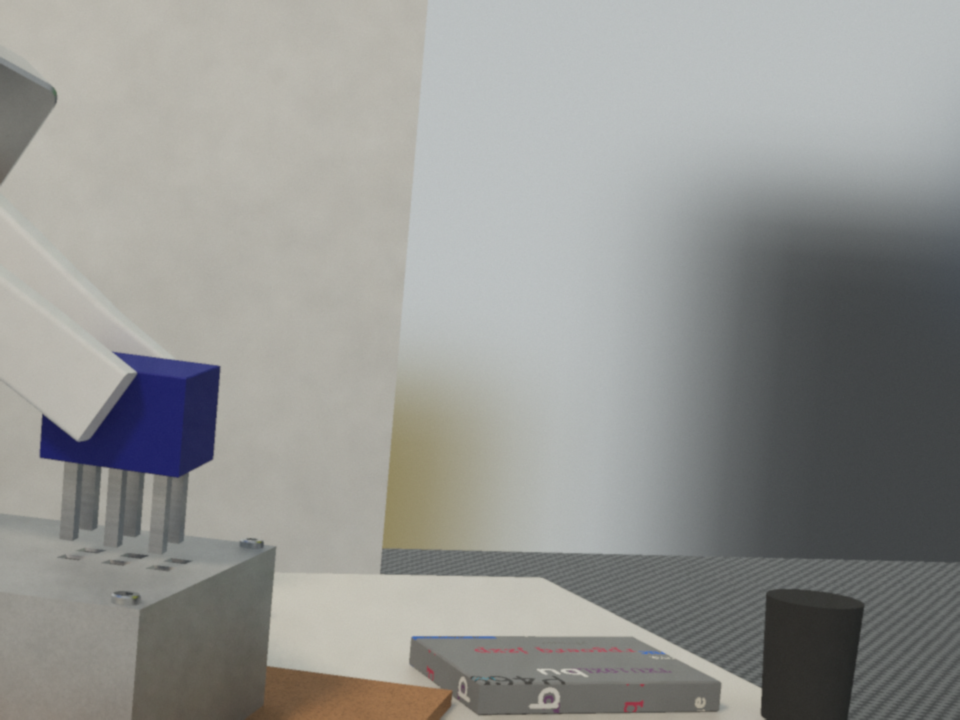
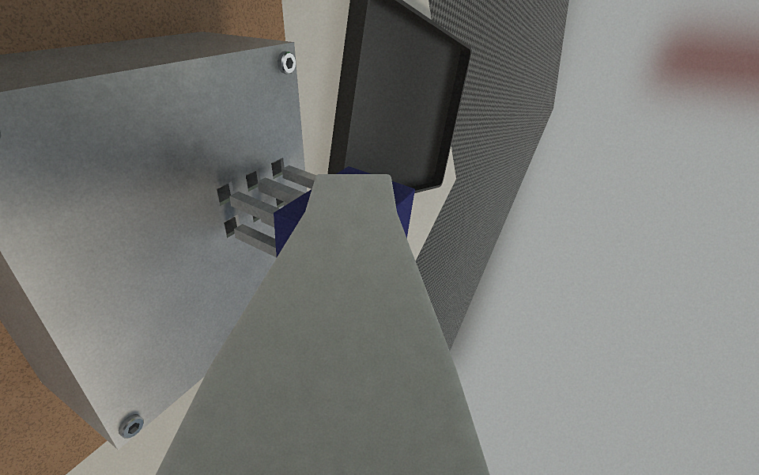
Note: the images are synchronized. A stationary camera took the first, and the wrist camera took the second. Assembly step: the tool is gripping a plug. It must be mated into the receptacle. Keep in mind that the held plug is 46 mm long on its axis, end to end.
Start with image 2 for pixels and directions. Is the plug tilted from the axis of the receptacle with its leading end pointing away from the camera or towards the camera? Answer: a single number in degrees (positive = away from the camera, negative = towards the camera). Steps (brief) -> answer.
If it were straight, the plug would be seen about 48° from end-on
It's seen about 53° from end-on
Its back end leans 53 - 48 = 5° away from the camera, so its leading end points towards the camera
Answer: -5
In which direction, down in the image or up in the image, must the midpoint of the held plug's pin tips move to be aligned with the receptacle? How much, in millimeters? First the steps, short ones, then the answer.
Leading end at (263, 200), receptacle at (256, 196)
Gap along the axis ≈ 4.7 mm
Pushed straight in, it lands at (253, 196)
Its miss has a component of 1.5 px down in the image
Scale that way ≈ 2.91 px/mm
Offset = 1.5 / 2.91 = 0.5 mm
Answer: 0.5 mm up
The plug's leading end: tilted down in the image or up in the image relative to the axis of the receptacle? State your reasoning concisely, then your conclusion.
Leading end at (263, 200)
10 mm back along its center line: (286, 209)
If it were straight, that would be at (285, 207)
The difference has a component of 1.6 px down in the image
At about 3.06 px/mm, that's 1.6 / 3.06 = 0.5 mm
Its back end leans asin(0.5 / 10) = 3° that way, so its leading end points up in the image
Answer: Up
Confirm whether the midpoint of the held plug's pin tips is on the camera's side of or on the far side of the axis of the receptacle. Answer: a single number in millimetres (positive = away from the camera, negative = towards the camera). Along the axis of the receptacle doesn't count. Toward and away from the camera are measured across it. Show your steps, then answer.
Image 2: leading end at (263, 200), receptacle at (256, 196)
Image 1: leading end at (122, 540), receptacle at (125, 559)
Let g be the gap along the axis, d the offset away from image 2's camera, and s the offset downward in image 2
s ≈ 0.5 mm
In image 2 it looks 2.6 mm out along the axis: 0.74 g + 0.68 d = 2.6
In image 1 it looks 4.8 mm out along the axis: 0.98 g - 0.15 d - 0.09 s = 4.8
Solving: g = 4.7 mm, d = -1.3 mm
Answer: -1.3
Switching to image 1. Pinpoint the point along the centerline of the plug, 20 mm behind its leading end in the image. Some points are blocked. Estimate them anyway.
(127, 464)
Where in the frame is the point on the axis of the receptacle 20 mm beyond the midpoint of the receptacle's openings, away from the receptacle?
(131, 482)
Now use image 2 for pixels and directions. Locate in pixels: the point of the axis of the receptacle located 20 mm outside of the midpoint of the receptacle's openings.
(301, 211)
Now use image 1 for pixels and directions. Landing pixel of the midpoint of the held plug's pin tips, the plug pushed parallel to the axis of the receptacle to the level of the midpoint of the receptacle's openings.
(120, 558)
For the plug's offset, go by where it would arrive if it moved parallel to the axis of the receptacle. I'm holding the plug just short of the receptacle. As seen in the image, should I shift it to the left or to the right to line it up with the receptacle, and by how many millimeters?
To the right, 1.2 mm
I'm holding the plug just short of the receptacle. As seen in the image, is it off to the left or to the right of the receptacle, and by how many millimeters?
To the left, 1.2 mm
